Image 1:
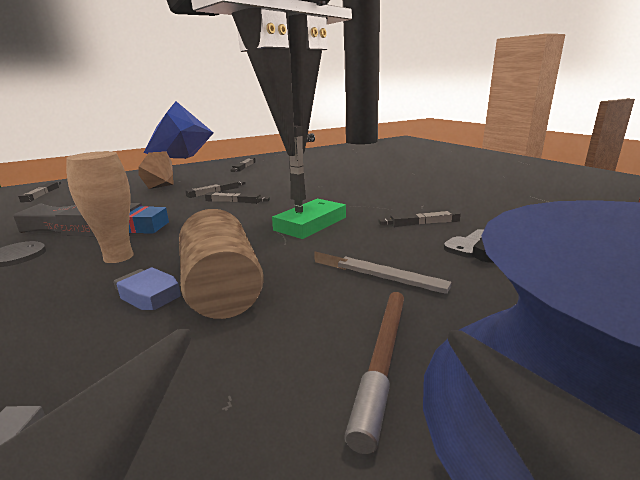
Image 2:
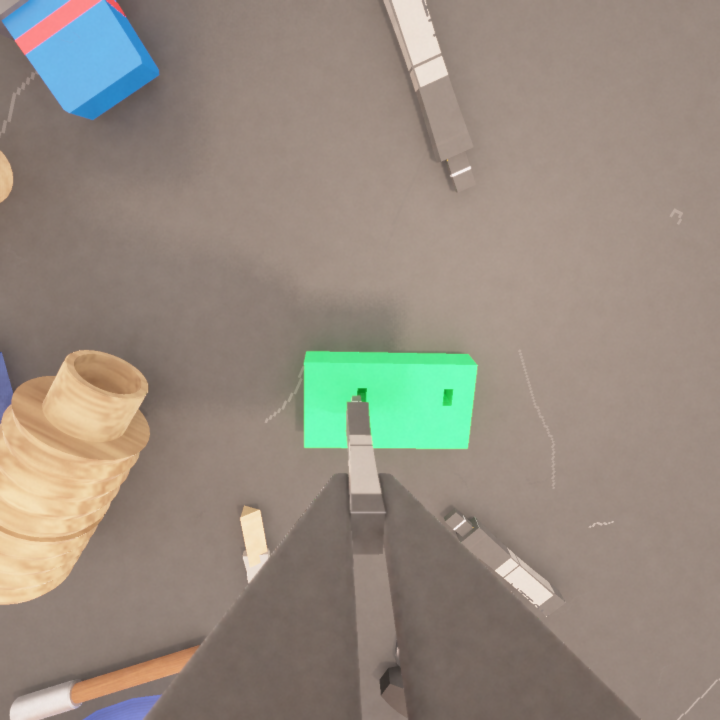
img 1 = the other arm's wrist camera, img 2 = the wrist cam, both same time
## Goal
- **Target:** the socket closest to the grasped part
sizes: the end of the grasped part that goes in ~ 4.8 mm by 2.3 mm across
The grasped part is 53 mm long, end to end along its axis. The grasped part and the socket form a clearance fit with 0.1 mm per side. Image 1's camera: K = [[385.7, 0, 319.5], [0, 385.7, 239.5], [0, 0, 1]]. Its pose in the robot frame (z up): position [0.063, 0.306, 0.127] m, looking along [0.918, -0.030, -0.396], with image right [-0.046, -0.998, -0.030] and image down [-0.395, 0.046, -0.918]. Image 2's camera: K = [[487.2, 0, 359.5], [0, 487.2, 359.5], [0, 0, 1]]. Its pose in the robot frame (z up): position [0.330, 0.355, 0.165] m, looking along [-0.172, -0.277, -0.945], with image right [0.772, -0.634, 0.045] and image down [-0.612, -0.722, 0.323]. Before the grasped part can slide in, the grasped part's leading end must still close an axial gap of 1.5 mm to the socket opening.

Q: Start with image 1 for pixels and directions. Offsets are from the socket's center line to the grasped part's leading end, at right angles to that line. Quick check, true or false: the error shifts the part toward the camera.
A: True

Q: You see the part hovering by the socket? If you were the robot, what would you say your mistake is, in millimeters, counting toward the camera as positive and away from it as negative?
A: +2.1 mm

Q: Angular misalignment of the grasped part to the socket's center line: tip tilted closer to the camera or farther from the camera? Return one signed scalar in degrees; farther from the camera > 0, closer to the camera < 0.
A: 0
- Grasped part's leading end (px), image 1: (299, 211)
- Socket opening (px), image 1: (299, 212)
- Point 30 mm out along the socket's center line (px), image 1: (296, 167)
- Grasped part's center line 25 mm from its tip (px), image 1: (296, 173)
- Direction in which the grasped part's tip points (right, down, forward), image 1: [0.03, 0.92, 0.40]
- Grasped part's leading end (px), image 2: (355, 403)
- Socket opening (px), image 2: (361, 396)
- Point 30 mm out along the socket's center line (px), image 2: (368, 451)
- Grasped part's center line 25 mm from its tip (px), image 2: (359, 449)
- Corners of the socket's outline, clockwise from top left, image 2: (357, 387), (366, 387), (366, 405), (356, 404)
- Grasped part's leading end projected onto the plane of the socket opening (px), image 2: (355, 401)
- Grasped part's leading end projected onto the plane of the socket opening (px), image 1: (299, 213)

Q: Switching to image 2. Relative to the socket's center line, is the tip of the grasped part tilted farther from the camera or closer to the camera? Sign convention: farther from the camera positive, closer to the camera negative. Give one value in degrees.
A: 0

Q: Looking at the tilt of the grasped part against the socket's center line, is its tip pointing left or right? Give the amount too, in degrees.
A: 0°
